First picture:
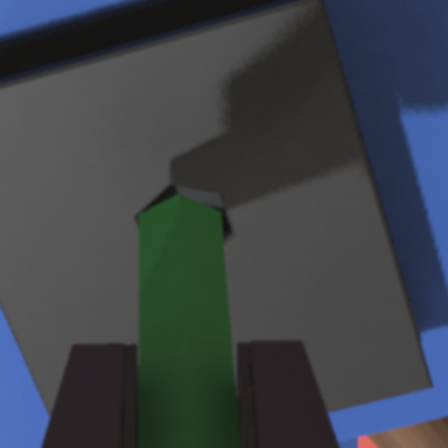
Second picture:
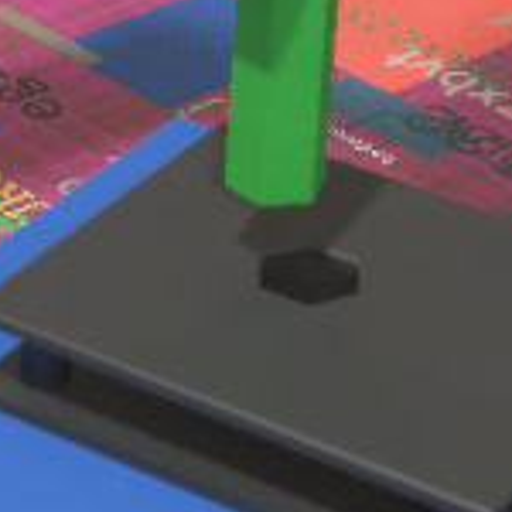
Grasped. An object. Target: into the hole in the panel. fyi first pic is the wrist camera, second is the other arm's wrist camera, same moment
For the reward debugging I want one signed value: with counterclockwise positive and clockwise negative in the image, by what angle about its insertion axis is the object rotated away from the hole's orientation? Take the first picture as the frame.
-16°
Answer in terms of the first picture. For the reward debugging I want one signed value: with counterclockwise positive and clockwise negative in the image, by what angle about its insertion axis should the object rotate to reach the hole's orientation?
16°
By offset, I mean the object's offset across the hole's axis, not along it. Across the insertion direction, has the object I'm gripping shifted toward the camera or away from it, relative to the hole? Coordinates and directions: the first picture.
It has shifted toward the camera.
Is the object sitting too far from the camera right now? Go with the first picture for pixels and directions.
No
